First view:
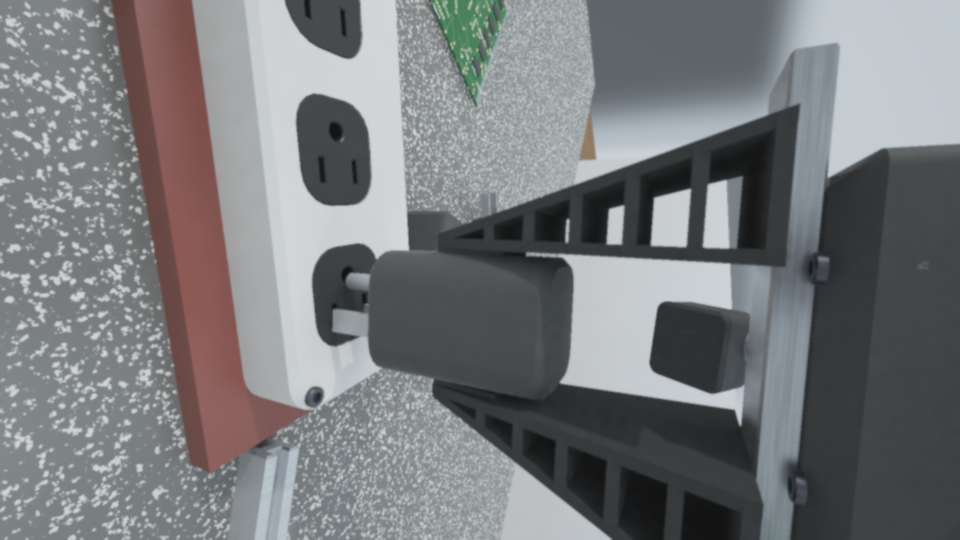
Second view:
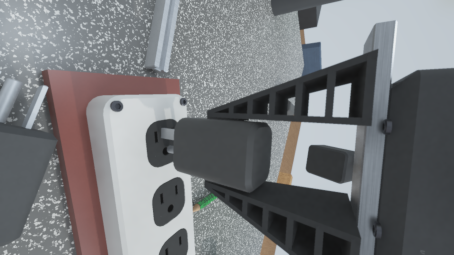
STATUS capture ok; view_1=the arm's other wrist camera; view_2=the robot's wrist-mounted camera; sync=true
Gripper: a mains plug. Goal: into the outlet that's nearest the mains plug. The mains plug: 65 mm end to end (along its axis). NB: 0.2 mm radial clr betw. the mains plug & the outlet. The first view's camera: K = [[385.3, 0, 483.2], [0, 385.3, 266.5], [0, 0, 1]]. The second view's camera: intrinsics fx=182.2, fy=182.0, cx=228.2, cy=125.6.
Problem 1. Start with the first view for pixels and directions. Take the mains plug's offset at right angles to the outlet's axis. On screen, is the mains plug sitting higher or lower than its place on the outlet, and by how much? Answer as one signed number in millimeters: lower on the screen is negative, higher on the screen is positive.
-2.0 mm
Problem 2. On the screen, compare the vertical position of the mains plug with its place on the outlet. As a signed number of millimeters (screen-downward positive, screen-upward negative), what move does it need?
-2.0 mm
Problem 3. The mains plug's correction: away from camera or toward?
Away from the camera.
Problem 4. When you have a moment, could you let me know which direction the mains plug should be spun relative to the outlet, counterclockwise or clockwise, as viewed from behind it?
Counterclockwise
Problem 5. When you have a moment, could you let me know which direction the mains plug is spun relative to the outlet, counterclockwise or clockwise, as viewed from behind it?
Clockwise
